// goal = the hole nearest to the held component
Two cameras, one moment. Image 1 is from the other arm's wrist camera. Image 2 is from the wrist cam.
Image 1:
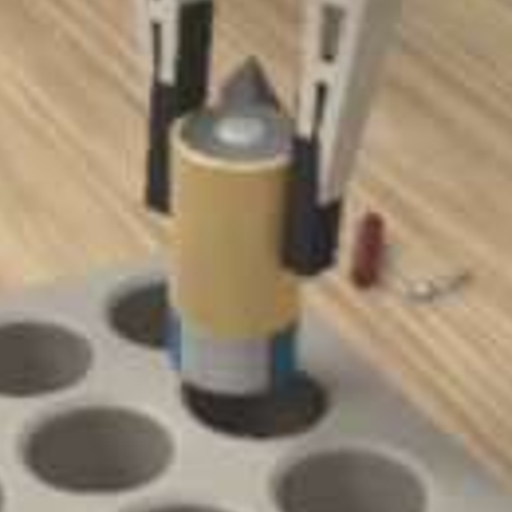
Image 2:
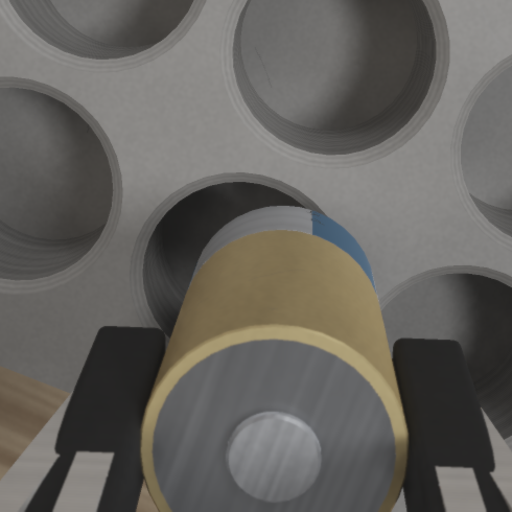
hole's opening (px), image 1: (258, 392)
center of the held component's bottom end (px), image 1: (234, 358)
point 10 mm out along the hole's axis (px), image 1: (259, 352)
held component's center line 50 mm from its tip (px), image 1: (241, 133)
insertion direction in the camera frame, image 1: [-0.05, 0.80, 0.60]
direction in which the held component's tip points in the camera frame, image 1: [-0.06, 0.79, 0.60]
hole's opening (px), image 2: (238, 280)
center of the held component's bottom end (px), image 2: (283, 294)
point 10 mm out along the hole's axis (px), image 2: (235, 300)
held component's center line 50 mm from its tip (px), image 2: (273, 454)
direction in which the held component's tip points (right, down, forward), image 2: [0.03, -0.23, 0.97]
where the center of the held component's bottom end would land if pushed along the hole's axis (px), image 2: (283, 283)
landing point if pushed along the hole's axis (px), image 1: (233, 380)
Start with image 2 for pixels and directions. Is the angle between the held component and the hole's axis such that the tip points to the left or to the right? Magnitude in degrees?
0°
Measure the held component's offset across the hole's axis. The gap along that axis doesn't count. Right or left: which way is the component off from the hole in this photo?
It's off to the right.
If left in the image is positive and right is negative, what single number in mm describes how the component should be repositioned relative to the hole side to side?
+6.6 mm
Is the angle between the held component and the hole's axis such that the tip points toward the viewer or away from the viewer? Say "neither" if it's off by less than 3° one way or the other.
neither
